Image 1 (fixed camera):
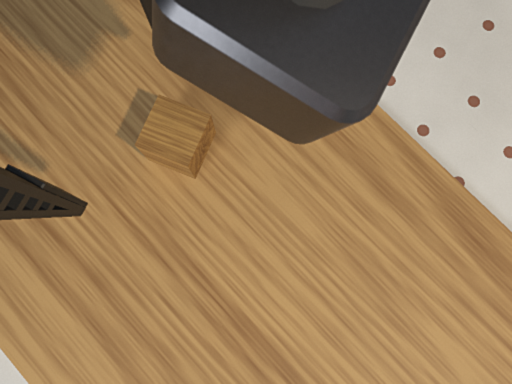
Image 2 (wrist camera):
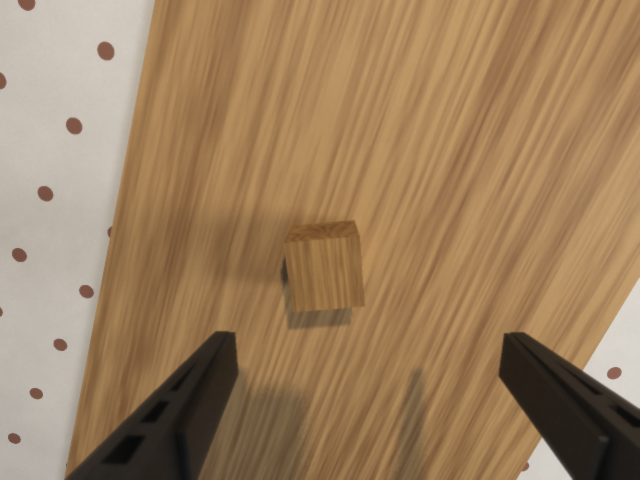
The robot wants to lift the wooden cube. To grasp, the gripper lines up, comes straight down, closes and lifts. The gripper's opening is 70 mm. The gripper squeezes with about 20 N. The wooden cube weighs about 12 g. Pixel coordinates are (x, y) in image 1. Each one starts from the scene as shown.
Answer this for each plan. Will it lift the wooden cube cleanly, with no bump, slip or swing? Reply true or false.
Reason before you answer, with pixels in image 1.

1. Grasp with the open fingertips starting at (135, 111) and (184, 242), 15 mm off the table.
Way in: clear.
The fingers overlap it by 12 mm from their tips.
They meet a corner or a slope.
That's too steep for friction to hold.
Answer: false

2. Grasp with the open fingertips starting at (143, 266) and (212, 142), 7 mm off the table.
Way in: a finger hits the wooden cube at (205, 127).
Answer: false

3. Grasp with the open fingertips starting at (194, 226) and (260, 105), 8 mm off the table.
Way in: clear.
Between the pads: nothing. They close 6 mm to the side of it.
Answer: false
